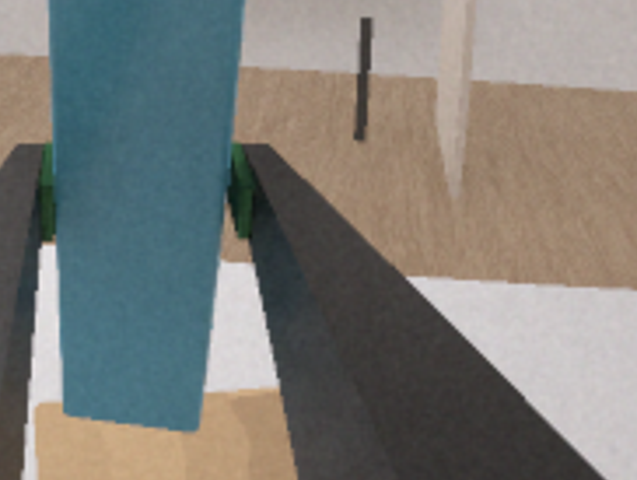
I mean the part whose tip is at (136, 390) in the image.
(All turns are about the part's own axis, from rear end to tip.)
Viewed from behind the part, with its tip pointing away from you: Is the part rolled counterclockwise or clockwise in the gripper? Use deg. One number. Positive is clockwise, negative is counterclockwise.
10.2

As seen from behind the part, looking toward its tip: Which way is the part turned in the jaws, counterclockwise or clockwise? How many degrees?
Clockwise, 10.2°

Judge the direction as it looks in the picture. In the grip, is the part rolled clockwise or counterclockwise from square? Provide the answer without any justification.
Clockwise
